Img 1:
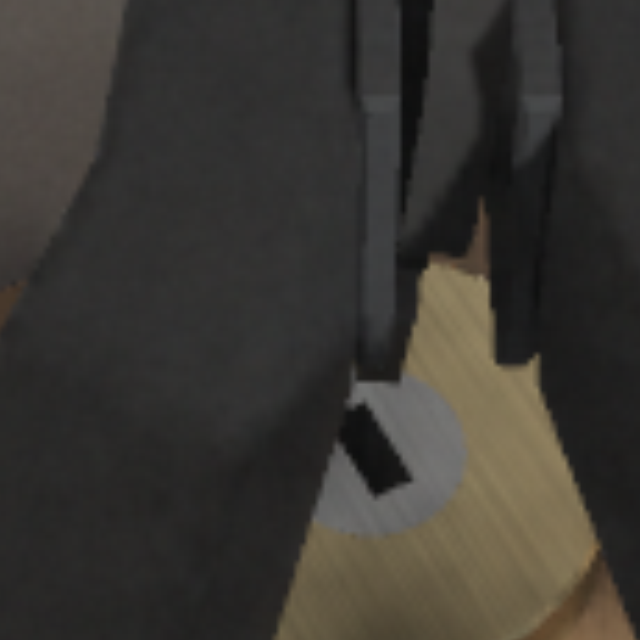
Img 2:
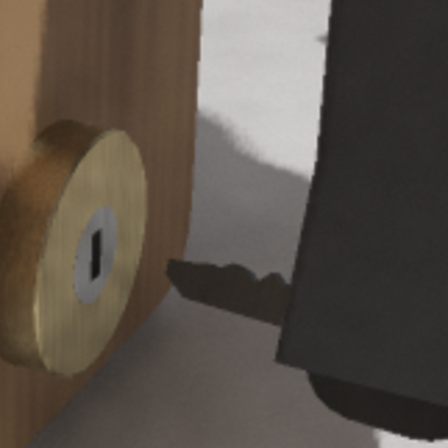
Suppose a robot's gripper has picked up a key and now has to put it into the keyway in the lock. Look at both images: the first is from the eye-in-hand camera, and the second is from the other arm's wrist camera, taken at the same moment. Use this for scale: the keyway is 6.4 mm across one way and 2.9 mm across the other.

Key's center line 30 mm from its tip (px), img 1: (441, 11)
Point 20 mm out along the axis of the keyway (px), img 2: (250, 291)
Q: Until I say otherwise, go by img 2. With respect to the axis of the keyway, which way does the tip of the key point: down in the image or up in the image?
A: Up
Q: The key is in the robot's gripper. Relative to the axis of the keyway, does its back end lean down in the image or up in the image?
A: Down
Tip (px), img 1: (377, 369)
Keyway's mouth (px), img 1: (369, 449)
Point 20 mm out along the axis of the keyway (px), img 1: (374, 257)
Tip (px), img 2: (171, 266)
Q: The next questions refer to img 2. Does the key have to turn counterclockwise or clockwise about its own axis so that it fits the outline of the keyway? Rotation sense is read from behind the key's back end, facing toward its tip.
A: Counterclockwise
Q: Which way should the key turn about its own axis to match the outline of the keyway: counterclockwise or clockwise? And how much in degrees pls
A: Counterclockwise, 27.6°
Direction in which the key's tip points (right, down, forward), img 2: [-0.86, -0.24, 0.45]
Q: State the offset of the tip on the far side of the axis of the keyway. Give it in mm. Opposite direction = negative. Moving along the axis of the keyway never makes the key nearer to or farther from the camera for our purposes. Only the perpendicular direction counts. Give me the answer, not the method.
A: -0.4
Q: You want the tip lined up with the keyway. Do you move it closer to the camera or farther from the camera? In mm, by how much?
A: Farther, 0.4 mm
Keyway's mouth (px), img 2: (95, 254)
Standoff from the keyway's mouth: 10.0 mm
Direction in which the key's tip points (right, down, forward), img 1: [-0.09, 0.70, 0.71]
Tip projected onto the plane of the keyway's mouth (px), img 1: (375, 459)
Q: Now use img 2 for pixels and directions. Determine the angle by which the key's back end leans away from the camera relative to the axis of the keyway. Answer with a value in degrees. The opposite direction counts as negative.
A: -5.1
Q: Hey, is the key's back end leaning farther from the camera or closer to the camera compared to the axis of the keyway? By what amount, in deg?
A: Closer, 5.1°
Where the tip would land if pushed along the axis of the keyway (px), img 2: (96, 248)
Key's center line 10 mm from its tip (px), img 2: (247, 288)
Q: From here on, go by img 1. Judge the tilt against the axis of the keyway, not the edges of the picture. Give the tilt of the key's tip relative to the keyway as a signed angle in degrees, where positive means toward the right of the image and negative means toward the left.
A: -5.1°
